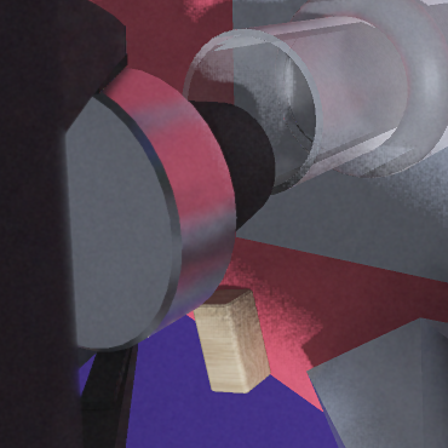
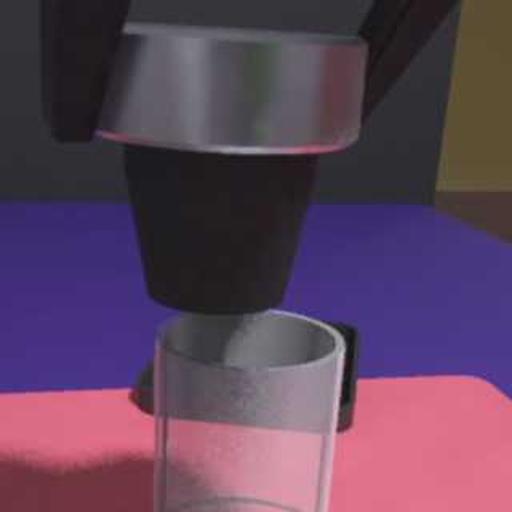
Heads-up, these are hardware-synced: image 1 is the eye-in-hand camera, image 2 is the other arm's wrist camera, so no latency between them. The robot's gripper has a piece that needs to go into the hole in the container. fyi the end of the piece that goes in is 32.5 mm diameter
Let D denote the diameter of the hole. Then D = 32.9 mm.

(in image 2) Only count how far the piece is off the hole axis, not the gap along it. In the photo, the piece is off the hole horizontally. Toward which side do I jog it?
The right side

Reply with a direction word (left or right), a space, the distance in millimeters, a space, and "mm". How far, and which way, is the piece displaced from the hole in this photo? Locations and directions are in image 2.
left 7 mm

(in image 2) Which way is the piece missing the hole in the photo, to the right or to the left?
It's missing it to the left.

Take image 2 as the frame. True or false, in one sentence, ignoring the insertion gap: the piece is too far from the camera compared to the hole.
False, it is not too far from the camera.
